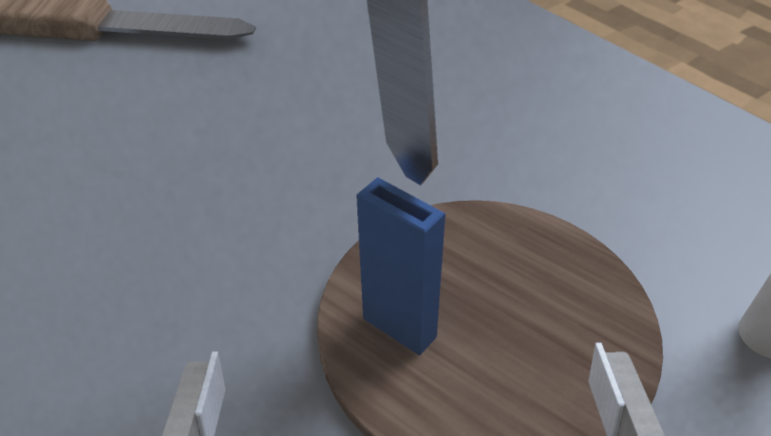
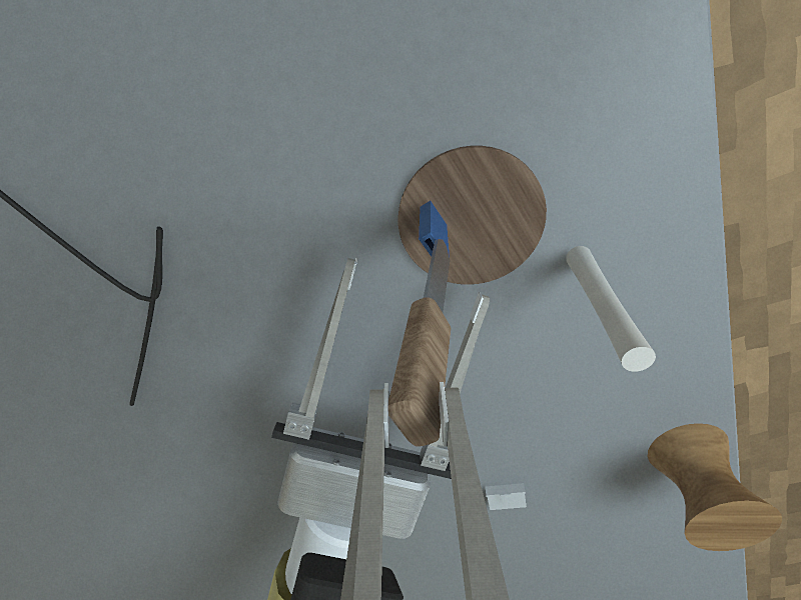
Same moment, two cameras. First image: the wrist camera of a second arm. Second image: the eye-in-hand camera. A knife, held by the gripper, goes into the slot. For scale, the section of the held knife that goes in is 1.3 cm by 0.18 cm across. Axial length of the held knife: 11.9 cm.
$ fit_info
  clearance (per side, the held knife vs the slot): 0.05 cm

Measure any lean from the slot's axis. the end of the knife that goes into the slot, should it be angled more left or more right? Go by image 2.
left
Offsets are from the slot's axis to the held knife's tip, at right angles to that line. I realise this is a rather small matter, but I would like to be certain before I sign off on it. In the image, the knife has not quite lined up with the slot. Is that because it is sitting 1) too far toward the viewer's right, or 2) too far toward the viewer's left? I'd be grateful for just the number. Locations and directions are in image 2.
1
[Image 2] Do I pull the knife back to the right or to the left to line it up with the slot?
left
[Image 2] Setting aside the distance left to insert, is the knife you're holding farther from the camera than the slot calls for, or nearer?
Nearer
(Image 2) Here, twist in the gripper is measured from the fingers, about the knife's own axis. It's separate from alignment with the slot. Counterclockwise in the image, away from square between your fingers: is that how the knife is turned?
Yes
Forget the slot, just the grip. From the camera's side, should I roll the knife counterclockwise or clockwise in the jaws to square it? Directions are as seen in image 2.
clockwise
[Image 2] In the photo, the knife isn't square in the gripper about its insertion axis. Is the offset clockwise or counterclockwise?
Counterclockwise
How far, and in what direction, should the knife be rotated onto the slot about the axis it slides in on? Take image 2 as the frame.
5 degrees counterclockwise
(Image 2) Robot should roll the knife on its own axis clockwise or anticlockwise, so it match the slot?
anticlockwise
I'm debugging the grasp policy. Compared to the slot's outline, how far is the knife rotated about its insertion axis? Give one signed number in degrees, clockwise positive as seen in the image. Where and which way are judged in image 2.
5°
